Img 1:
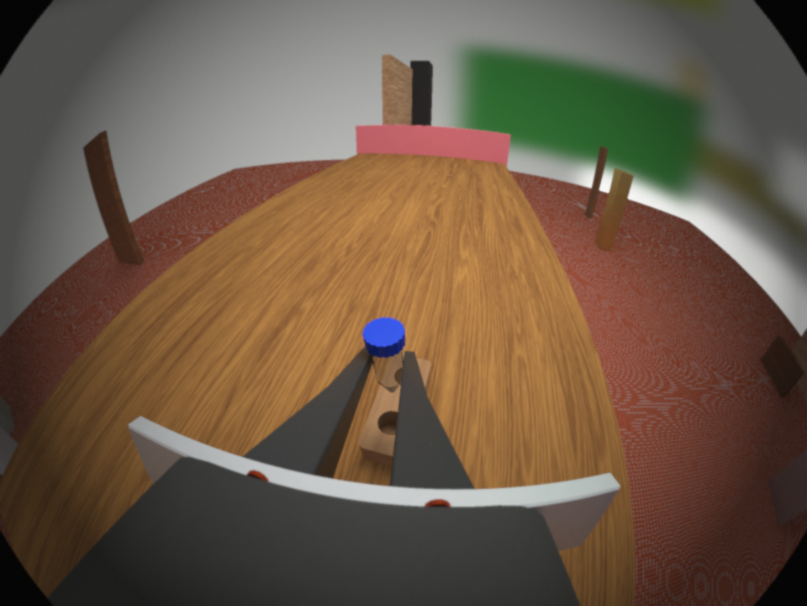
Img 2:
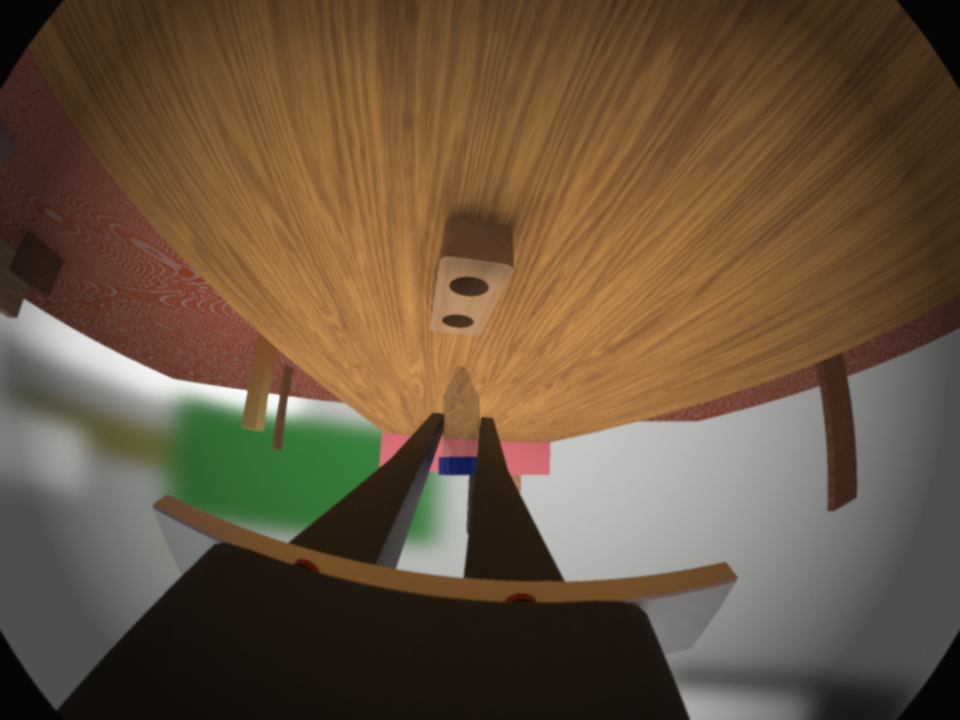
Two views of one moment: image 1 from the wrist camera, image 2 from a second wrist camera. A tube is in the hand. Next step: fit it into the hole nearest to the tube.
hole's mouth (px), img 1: (391, 422)
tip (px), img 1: (392, 390)
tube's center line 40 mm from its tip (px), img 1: (385, 341)
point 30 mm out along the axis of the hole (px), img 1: (390, 399)
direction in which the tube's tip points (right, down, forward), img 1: [0.06, 0.79, 0.62]
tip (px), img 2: (460, 367)
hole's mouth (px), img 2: (469, 287)
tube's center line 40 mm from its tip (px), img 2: (461, 459)
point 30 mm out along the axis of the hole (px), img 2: (465, 345)
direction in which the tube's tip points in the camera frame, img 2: [-0.02, -0.95, 0.31]
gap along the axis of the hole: 40.3 mm
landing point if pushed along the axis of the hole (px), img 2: (466, 286)
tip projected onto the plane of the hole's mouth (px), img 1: (393, 422)

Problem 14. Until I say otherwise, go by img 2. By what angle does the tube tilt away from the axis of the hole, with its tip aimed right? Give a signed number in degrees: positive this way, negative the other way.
-4

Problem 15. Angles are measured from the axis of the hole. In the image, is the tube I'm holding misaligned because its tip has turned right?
No

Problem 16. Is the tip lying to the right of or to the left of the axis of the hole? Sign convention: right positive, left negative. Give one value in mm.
-1.3

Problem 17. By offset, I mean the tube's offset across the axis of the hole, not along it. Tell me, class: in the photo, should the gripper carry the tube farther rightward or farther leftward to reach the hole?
It should carry it farther rightward.
